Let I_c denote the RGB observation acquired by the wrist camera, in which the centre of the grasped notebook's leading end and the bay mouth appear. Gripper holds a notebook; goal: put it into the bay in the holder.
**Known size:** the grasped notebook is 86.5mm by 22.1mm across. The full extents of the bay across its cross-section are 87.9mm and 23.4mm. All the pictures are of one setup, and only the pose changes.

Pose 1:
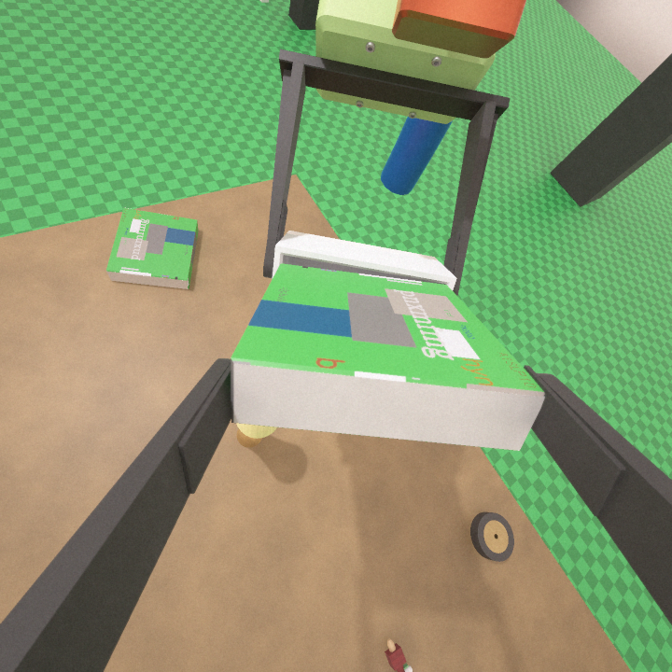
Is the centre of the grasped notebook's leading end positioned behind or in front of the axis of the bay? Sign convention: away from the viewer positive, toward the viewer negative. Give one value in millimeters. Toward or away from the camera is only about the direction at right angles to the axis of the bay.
0
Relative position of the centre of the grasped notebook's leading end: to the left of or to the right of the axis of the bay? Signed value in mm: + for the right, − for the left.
0
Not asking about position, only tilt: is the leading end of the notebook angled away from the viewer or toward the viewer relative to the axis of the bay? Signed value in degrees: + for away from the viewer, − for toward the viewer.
-1

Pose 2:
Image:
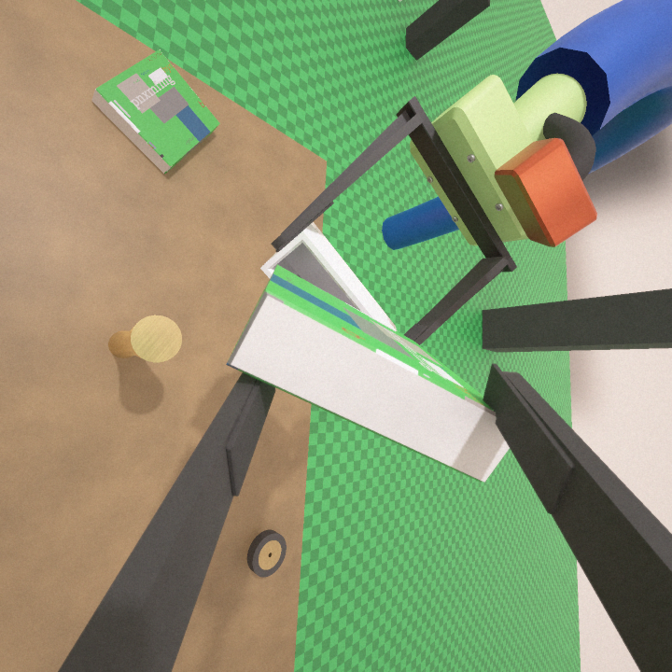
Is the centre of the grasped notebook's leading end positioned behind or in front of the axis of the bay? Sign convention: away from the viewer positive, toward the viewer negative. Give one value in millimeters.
-2
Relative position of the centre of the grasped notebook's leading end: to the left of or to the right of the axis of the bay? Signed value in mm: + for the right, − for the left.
2
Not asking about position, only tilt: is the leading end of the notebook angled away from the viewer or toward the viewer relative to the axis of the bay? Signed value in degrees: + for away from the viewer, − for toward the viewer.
10

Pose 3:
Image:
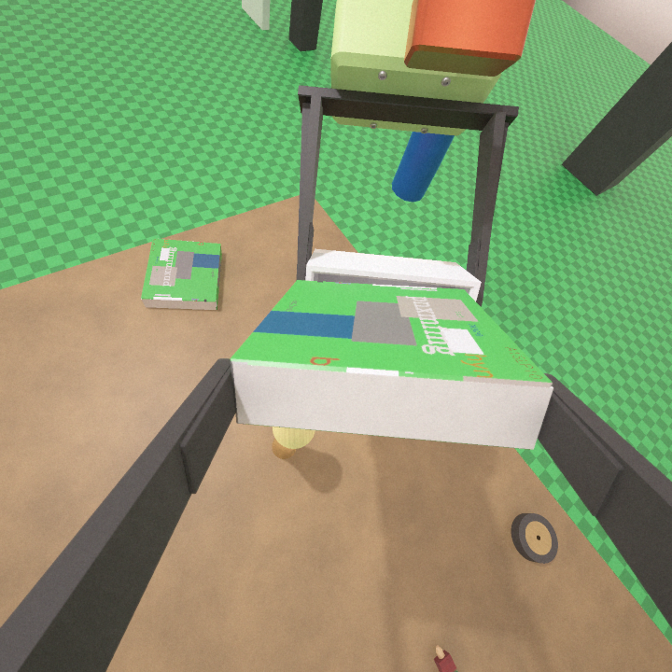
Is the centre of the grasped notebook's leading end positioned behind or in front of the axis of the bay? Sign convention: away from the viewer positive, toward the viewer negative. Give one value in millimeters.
-4
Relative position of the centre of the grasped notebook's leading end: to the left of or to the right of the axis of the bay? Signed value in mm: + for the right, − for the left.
-7
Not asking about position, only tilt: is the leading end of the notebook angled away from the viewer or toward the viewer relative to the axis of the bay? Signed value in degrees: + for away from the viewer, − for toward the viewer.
2

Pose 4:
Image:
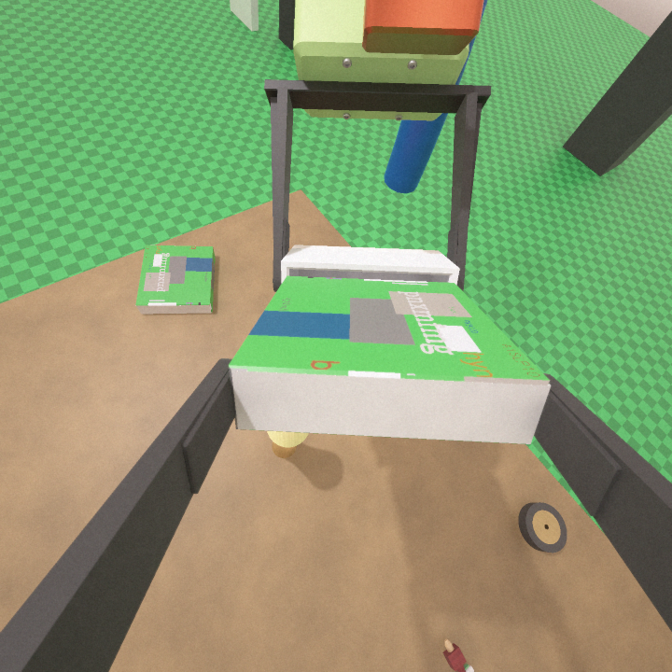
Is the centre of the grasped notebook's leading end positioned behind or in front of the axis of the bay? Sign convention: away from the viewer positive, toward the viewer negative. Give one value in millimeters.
0
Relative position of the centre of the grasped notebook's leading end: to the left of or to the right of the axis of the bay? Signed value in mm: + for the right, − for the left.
0
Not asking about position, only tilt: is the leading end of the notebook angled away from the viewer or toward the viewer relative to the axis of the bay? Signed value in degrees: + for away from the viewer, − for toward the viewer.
0

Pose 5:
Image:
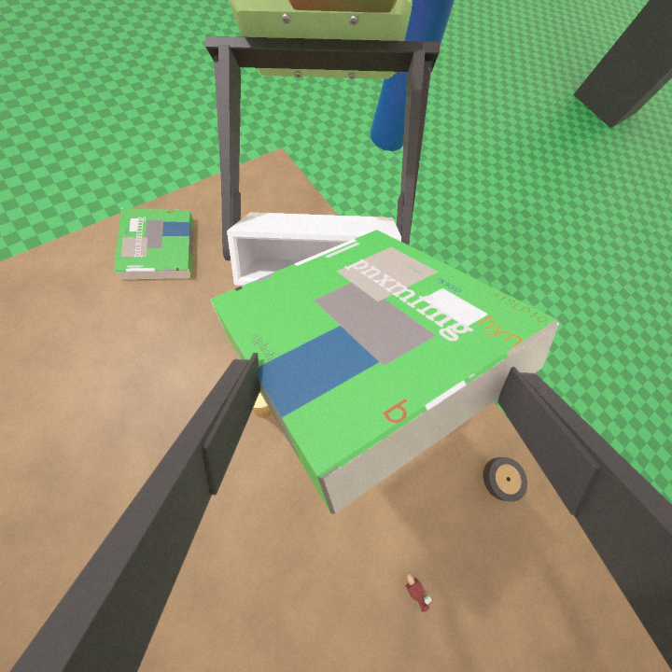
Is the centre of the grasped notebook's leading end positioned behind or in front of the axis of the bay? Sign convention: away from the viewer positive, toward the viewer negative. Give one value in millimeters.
-3
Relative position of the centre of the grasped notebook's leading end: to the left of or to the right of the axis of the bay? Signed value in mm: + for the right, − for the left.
-2

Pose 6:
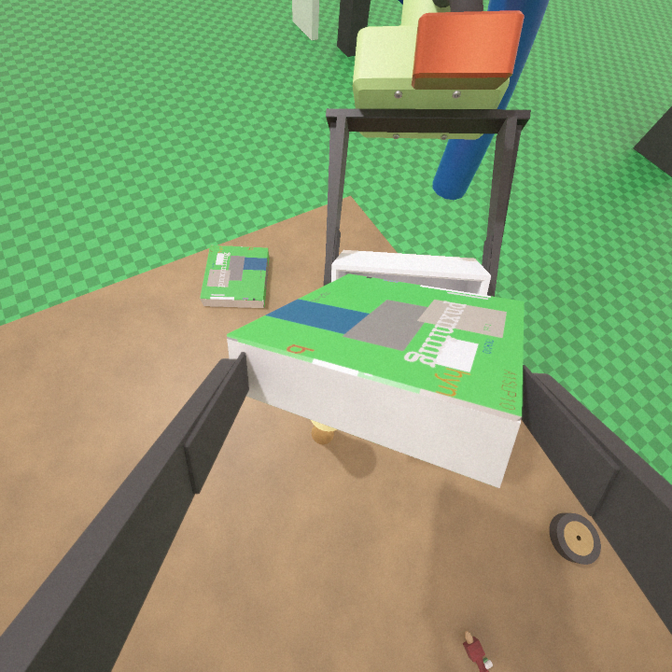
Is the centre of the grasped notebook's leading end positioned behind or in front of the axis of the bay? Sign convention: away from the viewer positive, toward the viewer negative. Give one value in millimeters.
-6
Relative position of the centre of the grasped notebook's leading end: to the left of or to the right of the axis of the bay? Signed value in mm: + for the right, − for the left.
10
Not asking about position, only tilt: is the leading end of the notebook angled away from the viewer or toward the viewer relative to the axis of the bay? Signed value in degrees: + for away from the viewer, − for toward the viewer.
4

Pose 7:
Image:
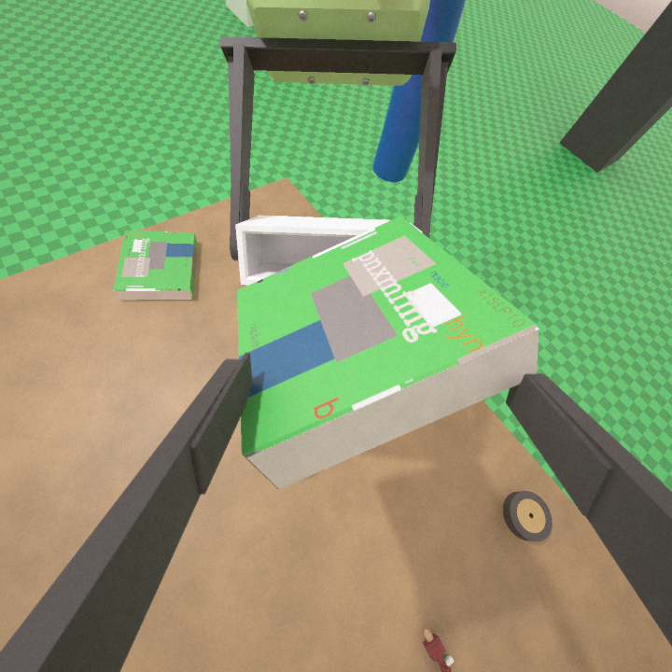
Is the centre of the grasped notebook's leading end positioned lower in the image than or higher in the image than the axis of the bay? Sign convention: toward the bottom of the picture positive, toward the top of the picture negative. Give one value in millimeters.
3
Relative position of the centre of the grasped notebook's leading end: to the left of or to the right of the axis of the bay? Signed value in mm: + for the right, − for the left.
0
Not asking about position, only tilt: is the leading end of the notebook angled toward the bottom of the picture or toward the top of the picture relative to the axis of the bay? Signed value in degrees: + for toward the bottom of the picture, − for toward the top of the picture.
-12

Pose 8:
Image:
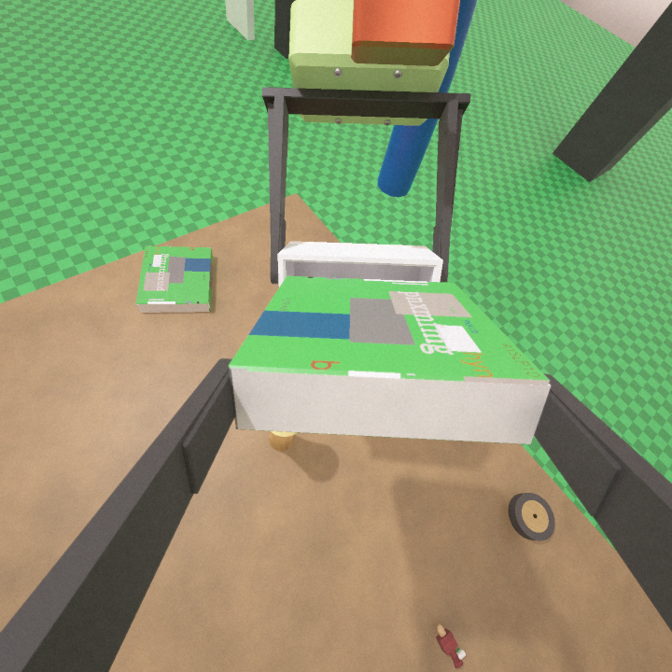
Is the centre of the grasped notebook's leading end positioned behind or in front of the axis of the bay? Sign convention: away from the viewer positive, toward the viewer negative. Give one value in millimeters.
2
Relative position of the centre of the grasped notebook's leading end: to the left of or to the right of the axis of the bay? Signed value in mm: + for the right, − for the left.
4
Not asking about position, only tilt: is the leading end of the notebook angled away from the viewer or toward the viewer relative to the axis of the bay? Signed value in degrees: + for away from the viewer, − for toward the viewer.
-1
